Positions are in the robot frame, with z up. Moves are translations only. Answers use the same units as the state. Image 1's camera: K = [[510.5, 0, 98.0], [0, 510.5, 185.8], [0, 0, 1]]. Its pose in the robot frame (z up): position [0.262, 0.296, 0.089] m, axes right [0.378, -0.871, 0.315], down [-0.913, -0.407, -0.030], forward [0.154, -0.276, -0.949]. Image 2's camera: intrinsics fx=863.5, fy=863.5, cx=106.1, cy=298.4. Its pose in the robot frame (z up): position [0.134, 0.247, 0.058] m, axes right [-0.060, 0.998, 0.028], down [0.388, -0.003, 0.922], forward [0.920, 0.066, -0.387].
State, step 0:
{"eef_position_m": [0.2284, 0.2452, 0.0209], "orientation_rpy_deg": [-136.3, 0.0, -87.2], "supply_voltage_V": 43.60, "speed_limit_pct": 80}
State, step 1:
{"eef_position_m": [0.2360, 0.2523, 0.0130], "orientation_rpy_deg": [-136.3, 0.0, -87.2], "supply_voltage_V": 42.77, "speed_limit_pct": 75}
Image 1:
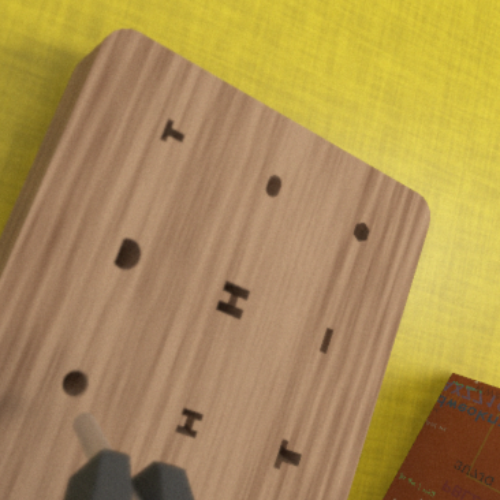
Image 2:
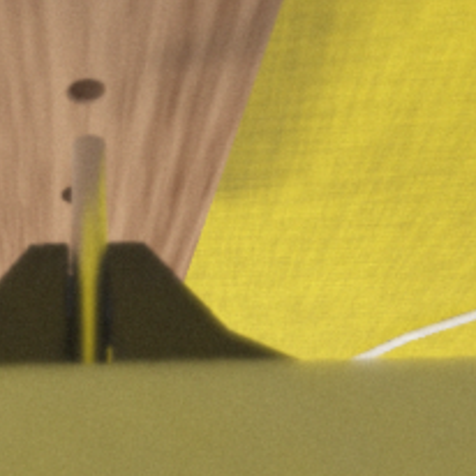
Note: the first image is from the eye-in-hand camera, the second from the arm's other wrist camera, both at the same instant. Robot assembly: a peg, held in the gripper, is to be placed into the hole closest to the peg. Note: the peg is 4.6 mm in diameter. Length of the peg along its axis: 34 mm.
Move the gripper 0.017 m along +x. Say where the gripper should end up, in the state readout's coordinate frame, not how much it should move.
[0.2530, 0.2523, 0.0130]
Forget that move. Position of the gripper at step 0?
[0.2284, 0.2452, 0.0209]
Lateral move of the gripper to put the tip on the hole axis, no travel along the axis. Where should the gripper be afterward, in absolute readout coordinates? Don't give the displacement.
[0.2399, 0.2525, 0.0130]
